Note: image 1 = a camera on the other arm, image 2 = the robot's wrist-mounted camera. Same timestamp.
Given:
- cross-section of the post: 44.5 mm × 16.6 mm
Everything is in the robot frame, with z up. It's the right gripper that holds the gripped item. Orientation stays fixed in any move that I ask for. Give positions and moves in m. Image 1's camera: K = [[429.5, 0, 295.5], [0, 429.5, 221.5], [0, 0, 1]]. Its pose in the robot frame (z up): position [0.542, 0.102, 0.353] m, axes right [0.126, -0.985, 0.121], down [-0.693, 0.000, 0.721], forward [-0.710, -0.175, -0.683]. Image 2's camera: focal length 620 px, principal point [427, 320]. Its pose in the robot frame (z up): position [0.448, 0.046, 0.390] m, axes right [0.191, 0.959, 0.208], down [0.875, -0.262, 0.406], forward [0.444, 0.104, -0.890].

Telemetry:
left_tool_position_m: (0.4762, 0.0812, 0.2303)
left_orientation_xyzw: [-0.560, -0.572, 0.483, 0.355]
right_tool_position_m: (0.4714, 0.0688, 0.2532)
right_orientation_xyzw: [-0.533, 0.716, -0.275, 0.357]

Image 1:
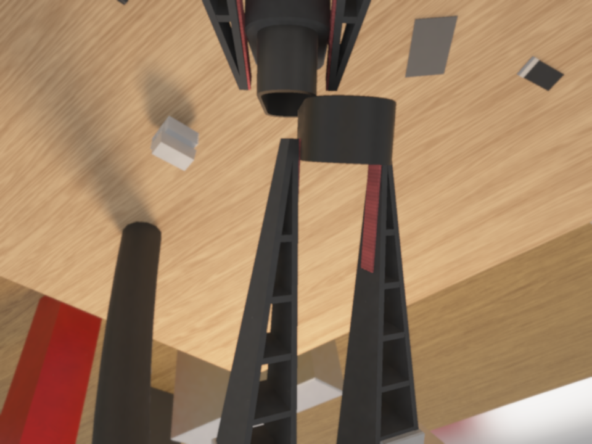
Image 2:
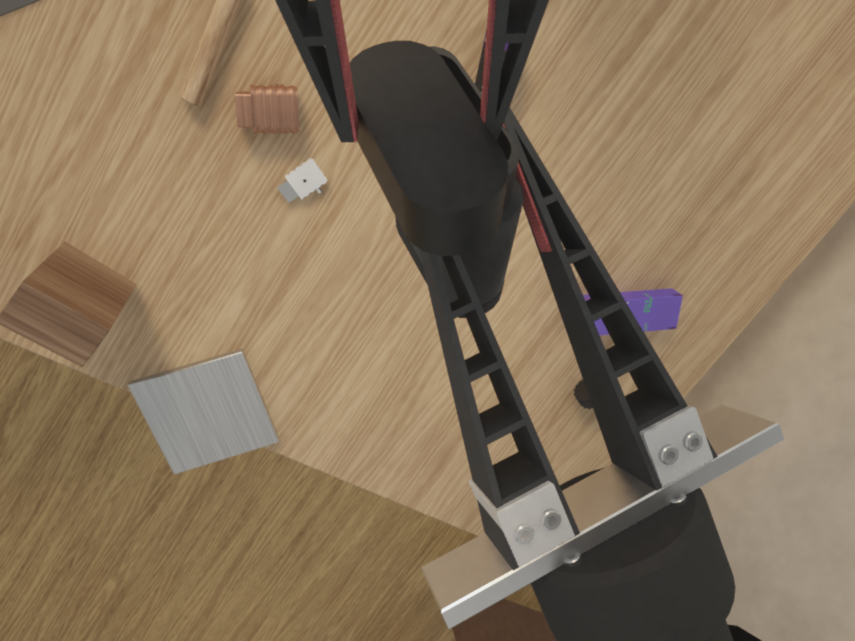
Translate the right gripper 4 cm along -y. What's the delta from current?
(0.0000, -0.0400, 0.0000)

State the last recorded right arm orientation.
[-0.533, 0.716, -0.275, 0.357]
